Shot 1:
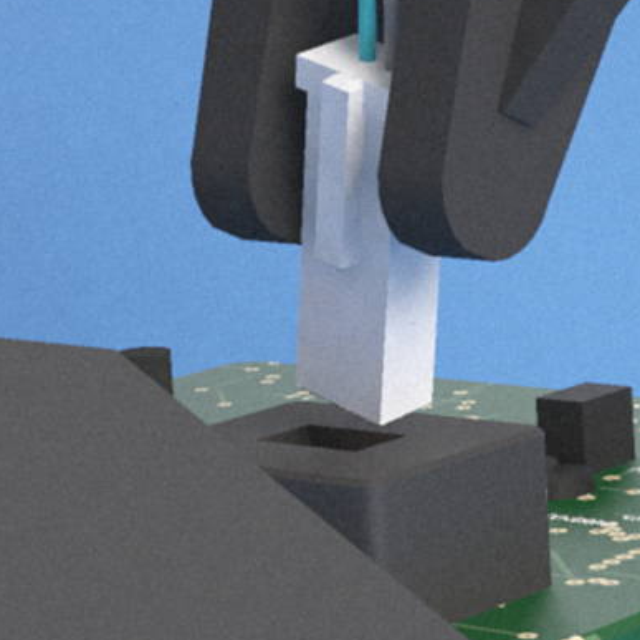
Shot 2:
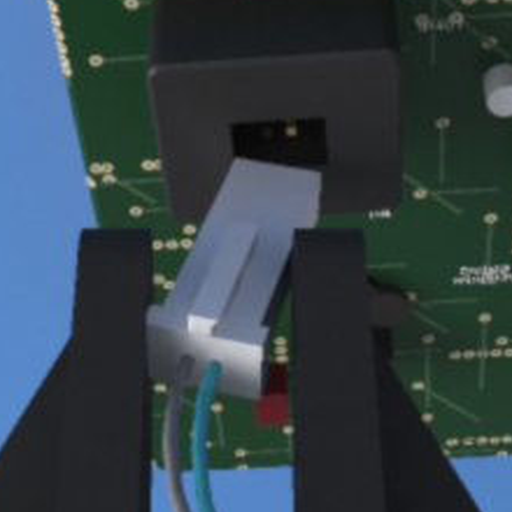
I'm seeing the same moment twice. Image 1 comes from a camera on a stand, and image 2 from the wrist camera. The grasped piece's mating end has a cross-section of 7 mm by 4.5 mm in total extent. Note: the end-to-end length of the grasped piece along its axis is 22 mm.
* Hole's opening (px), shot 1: x=331, y=437
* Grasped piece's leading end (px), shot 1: x=362, y=397
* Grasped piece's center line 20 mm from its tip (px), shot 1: x=378, y=93
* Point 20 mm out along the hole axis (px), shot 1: x=311, y=108
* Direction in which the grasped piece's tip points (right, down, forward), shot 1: [0.01, 0.91, 0.41]
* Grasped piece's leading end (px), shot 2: x=277, y=186
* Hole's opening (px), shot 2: x=279, y=144
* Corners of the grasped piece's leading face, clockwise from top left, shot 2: x=236, y=156, x=321, y=170, x=318, y=215, x=235, y=201
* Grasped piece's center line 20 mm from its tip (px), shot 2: x=208, y=345
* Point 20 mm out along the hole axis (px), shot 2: x=286, y=333
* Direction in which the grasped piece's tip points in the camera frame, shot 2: [0.27, -0.57, 0.77]
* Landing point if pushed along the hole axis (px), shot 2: x=277, y=169
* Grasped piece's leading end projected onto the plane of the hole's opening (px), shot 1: x=364, y=429

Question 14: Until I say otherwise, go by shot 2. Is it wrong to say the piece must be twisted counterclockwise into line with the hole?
No

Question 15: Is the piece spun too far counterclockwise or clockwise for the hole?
Clockwise

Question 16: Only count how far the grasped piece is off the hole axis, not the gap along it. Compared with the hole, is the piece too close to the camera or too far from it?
Too far

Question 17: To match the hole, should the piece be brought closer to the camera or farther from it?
Closer

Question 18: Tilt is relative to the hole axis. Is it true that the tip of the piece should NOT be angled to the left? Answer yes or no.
no

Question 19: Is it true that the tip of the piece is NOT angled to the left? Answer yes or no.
yes

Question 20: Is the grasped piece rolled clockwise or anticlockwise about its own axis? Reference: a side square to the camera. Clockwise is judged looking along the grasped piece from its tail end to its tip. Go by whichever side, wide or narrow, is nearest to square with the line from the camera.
Anticlockwise

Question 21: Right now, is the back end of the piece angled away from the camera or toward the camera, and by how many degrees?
Toward the camera, 9 degrees

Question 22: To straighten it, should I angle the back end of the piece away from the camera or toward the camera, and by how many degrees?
Away from the camera, 9 degrees

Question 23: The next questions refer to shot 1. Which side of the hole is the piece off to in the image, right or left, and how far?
Right, 2 mm

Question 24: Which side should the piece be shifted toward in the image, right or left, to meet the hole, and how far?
Left, 2 mm

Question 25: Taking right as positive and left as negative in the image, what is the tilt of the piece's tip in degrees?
-6°
